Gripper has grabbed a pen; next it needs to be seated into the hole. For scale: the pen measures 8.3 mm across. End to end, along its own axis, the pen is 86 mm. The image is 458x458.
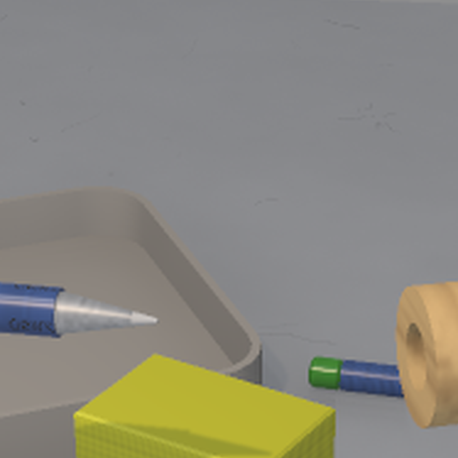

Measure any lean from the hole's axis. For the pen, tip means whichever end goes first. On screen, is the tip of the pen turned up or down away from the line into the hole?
down
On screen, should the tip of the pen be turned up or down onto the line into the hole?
up
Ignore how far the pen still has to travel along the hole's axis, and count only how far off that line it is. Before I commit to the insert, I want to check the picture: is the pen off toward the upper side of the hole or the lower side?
It's off toward the upper side in the picture.
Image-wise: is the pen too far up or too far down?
Too far up
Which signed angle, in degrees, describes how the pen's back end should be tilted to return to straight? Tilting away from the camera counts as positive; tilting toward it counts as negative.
-23°
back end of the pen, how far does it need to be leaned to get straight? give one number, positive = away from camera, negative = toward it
-23°
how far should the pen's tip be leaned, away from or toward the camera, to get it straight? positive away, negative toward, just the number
+23°
